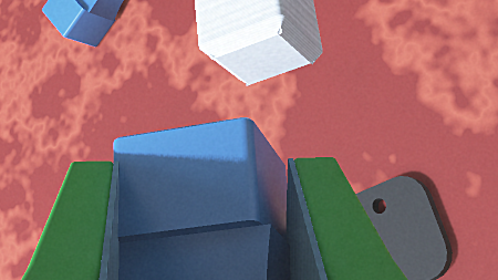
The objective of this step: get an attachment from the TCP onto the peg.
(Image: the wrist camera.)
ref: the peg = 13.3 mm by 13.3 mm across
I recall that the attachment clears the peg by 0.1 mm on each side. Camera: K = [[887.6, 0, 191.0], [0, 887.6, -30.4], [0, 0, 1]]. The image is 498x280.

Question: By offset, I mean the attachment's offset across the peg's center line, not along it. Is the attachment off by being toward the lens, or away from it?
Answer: Toward the lens, 3 mm.
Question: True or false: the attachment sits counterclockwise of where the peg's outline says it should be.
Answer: False.
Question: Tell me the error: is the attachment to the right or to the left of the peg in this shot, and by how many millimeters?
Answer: To the left, 9 millimeters
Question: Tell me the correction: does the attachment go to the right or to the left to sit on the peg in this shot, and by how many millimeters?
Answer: To the right, 9 millimeters
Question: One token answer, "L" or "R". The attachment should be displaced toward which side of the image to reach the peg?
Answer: R
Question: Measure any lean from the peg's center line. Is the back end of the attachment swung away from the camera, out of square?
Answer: Yes
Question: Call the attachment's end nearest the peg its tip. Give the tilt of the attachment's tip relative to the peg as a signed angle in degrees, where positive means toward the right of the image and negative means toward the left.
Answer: +3°
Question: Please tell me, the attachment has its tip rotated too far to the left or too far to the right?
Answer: Too far to the right.
